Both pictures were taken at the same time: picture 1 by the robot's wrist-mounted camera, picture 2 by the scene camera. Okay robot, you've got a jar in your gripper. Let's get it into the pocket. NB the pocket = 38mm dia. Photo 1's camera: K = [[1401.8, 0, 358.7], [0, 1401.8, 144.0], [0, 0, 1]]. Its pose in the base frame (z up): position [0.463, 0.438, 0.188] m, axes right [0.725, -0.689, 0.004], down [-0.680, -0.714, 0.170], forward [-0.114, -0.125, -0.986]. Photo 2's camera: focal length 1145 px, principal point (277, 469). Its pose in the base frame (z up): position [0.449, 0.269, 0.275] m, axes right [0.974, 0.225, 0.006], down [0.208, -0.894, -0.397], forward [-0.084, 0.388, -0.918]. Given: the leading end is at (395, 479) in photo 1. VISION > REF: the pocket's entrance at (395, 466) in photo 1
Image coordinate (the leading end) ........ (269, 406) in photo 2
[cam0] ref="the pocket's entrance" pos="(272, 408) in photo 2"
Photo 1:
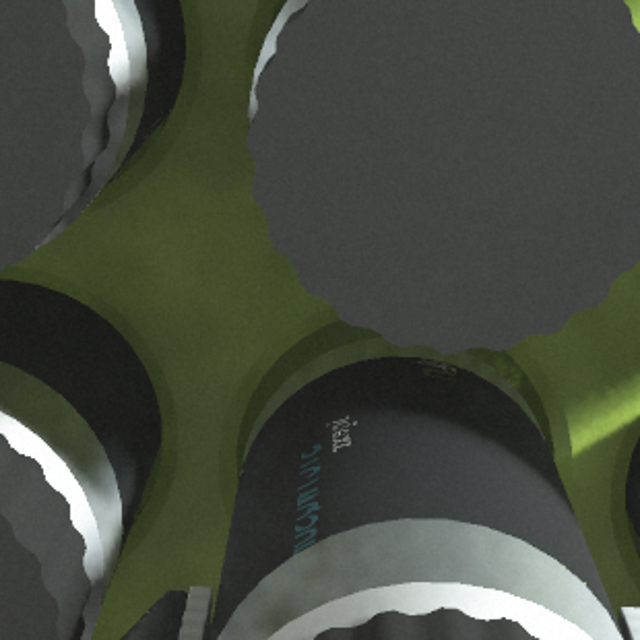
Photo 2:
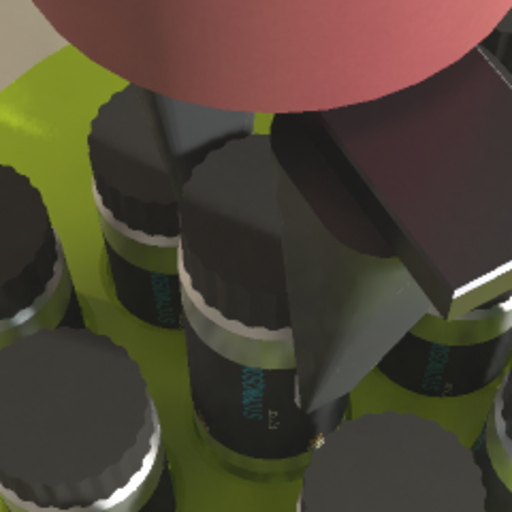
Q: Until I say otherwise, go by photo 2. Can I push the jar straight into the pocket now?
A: Yes. It's lined up and straight, so push it straight in.
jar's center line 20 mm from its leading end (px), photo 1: (402, 556)
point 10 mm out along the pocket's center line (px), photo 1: (397, 502)
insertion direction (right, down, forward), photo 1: [0.00, -0.17, 0.99]
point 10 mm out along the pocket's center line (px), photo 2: (272, 389)
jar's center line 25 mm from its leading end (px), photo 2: (271, 354)
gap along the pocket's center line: 2 mm
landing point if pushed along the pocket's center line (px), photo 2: (269, 410)
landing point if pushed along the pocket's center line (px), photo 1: (394, 472)
